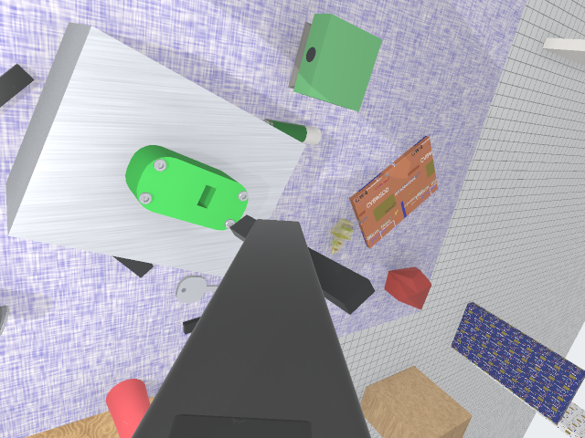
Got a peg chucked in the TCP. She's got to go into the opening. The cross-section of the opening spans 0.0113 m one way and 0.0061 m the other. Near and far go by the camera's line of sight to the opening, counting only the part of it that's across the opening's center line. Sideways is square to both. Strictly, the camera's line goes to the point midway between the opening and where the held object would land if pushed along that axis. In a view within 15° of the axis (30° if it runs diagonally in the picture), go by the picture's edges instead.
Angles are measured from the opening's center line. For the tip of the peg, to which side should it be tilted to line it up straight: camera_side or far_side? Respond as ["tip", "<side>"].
["tip", "camera_side"]
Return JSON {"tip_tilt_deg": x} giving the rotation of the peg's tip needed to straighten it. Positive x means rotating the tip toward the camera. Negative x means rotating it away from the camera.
{"tip_tilt_deg": 11}
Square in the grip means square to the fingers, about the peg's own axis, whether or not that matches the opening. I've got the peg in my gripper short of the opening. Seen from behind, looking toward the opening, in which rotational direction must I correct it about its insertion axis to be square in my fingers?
Clockwise
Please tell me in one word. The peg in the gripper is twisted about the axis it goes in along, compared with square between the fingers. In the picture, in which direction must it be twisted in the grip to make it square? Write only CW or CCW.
CW
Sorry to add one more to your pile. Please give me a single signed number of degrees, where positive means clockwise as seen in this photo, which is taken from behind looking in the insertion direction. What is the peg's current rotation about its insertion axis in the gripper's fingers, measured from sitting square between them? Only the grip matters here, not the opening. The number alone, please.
-26
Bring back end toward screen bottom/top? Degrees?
Toward screen bottom, 5°
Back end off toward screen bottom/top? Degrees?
Toward screen top, 5°
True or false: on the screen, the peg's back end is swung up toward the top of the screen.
True
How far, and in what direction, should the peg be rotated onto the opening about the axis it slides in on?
34 degrees counterclockwise
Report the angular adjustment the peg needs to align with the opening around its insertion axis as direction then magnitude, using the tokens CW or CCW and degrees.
CCW 34
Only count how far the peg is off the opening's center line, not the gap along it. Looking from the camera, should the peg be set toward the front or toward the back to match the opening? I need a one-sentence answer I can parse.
It should be set toward the front.
